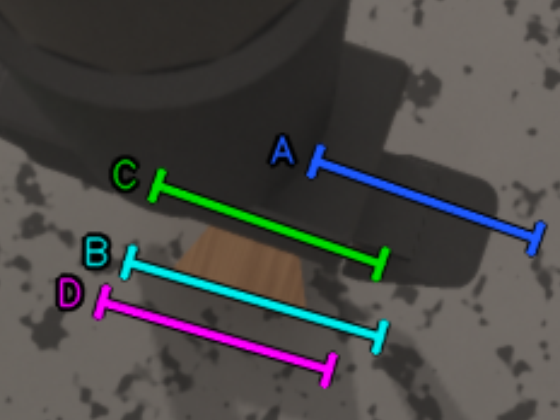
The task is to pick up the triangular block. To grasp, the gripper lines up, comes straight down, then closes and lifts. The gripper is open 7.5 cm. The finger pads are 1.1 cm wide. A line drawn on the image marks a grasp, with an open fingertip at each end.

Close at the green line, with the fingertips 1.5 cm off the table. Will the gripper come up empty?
No
